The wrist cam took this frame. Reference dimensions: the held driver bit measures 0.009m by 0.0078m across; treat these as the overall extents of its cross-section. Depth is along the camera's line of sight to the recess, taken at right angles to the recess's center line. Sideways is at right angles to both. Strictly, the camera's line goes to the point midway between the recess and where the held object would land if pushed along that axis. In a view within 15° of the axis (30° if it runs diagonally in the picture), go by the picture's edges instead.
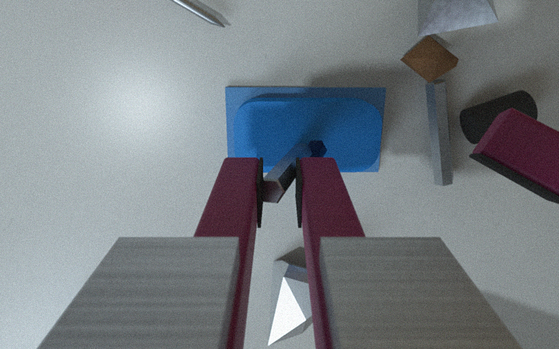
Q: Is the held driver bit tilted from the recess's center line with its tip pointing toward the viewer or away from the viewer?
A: Away
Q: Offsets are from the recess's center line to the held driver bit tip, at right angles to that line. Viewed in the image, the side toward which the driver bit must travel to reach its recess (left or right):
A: Right
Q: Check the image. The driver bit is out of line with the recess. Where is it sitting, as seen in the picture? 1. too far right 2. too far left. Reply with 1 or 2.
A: 2
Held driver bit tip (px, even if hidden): [301, 152]
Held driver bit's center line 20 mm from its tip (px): [290, 165]
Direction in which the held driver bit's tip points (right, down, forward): [0.25, -0.30, 0.92]
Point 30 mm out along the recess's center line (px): [326, 172]
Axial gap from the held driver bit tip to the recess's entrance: 1 mm
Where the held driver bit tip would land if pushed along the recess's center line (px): [301, 151]
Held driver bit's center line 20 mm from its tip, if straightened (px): [306, 166]
